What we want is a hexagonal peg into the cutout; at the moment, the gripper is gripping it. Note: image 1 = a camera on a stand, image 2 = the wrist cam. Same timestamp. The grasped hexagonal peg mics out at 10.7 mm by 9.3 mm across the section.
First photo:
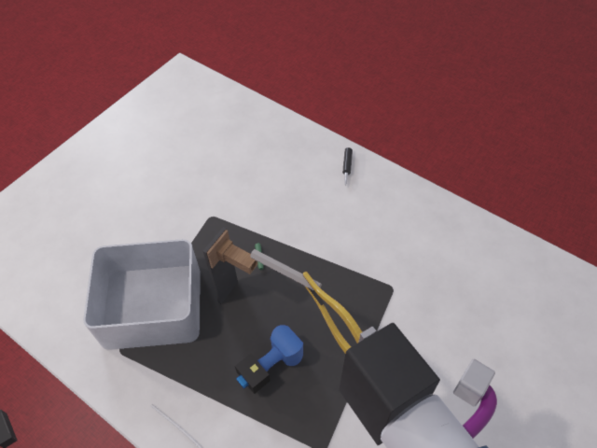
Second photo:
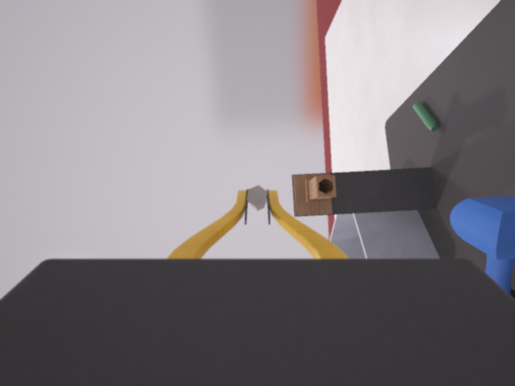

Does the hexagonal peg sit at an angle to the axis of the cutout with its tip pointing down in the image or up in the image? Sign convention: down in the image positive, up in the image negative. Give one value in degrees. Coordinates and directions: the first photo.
0.8
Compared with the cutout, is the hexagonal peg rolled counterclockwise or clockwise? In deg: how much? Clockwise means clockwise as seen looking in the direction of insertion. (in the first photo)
Clockwise, 10.4°
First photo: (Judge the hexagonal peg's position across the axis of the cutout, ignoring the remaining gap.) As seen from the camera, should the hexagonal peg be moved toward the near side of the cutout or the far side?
far
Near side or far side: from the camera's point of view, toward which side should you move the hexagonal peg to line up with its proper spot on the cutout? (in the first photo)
Far side
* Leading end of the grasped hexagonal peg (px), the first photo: [252, 253]
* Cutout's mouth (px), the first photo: [253, 266]
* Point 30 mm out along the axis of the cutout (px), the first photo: [275, 277]
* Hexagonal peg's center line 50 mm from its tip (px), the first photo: [293, 274]
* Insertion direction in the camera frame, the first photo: [-0.85, -0.43, 0.31]
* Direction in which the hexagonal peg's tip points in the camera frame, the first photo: [-0.85, -0.41, 0.32]
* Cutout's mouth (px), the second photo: [326, 186]
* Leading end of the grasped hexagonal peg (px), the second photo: [258, 203]
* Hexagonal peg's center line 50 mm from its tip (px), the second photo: [257, 199]
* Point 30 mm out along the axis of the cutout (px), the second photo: [335, 182]
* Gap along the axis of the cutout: 12 mm
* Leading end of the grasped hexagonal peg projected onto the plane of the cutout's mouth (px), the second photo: [258, 204]
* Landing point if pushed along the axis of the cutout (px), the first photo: [243, 248]
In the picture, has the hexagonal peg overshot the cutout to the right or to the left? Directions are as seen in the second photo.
It has overshot to the left.
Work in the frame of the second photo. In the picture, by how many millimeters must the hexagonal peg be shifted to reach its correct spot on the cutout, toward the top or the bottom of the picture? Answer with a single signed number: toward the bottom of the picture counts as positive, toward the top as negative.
-14 mm
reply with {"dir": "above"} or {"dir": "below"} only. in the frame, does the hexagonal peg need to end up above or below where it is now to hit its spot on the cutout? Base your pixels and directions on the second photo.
{"dir": "above"}
